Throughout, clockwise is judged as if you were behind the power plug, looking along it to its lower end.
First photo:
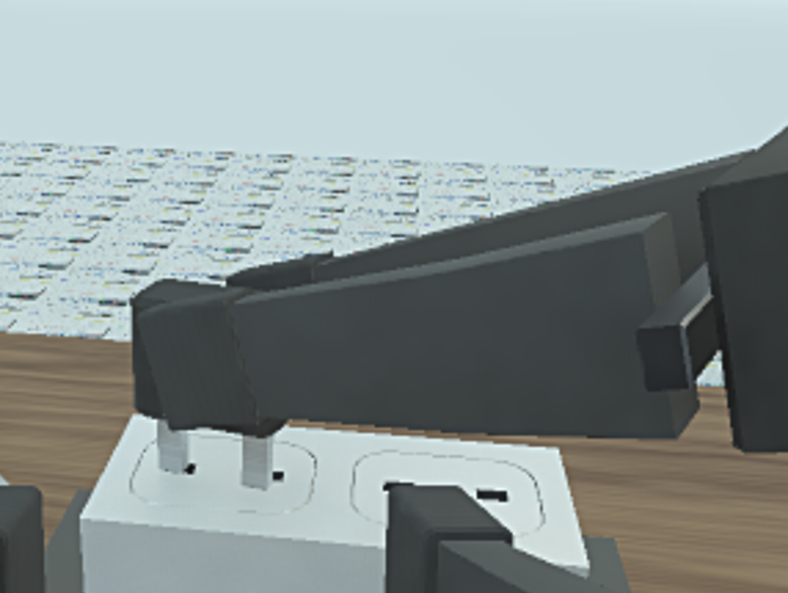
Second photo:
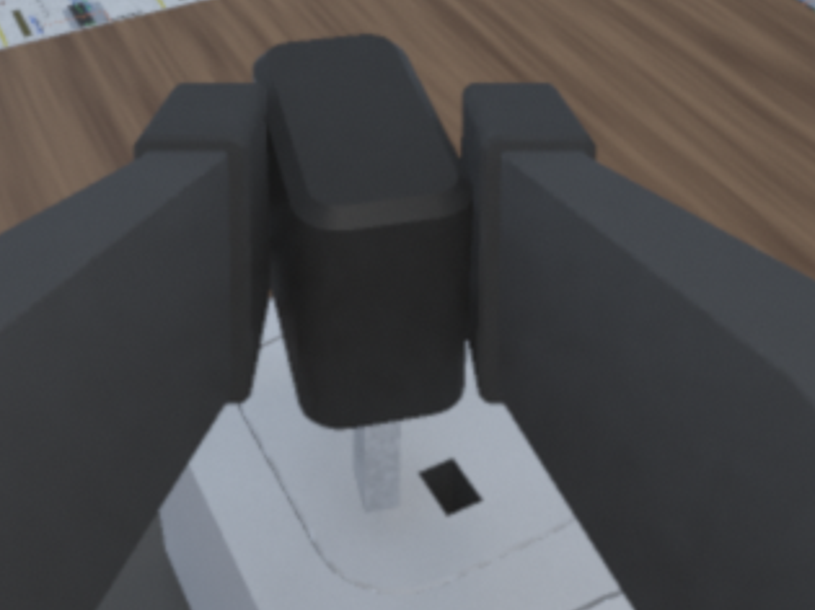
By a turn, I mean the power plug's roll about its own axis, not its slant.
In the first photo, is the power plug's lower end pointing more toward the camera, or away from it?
away
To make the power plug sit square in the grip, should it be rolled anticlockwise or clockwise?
clockwise
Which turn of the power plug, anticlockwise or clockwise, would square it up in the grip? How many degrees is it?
13 degrees clockwise
